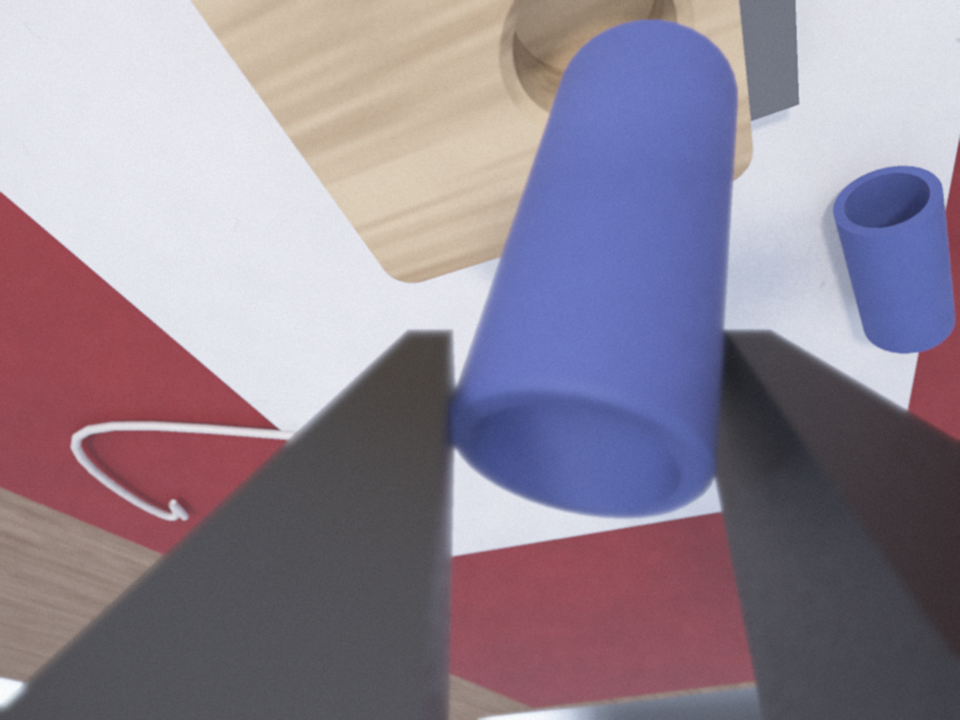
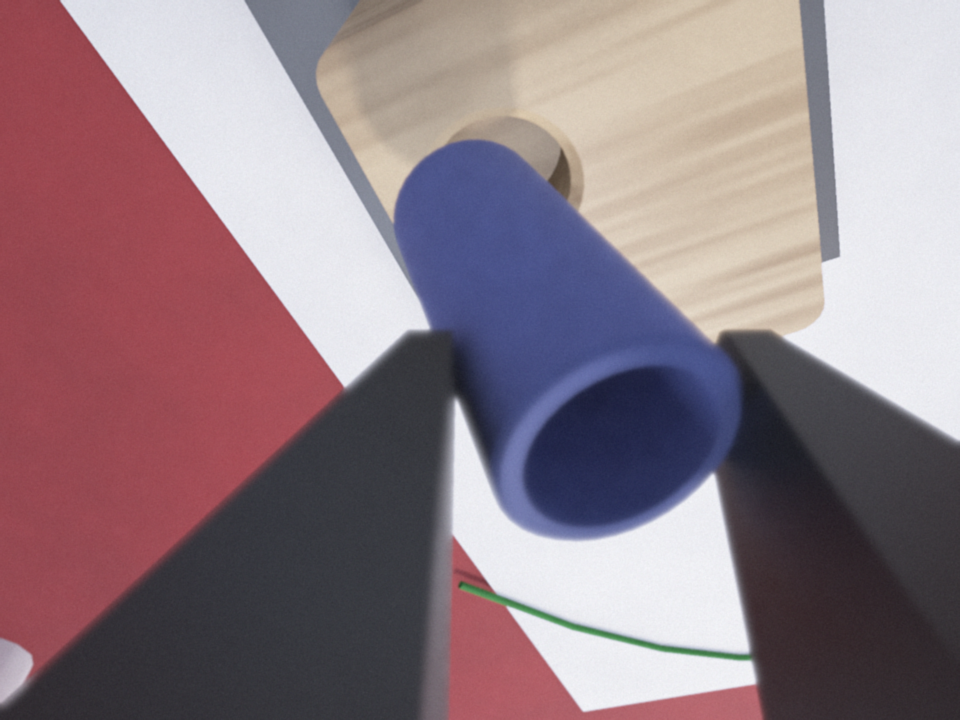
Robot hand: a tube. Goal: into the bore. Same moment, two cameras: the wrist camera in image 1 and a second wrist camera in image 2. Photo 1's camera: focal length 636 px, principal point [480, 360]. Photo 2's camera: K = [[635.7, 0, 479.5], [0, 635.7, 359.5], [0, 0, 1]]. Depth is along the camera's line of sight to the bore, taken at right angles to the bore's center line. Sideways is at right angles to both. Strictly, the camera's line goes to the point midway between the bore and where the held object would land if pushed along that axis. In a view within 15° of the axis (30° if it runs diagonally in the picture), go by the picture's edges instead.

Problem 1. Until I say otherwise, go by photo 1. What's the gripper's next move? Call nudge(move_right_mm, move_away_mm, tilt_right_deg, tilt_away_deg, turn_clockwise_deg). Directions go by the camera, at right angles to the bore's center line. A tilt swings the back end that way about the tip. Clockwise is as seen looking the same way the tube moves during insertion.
nudge(-4.1, -3.6, 16, 2, 0)

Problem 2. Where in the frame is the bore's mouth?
[595, 52]

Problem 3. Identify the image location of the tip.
[643, 108]

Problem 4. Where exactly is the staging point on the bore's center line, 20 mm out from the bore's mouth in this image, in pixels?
[614, 126]

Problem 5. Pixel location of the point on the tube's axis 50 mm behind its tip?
[578, 428]

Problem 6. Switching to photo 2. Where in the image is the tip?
[469, 217]

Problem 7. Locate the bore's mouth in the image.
[501, 191]

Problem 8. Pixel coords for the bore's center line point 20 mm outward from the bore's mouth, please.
[505, 251]

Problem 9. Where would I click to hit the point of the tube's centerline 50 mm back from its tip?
[606, 426]

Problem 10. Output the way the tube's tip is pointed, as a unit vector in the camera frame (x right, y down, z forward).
[-0.26, -0.55, 0.79]

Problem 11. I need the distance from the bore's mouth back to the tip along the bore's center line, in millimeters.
13 mm

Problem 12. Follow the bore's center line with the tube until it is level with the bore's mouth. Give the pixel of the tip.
[470, 182]

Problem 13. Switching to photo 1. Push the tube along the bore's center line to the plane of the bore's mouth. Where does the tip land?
[629, 63]
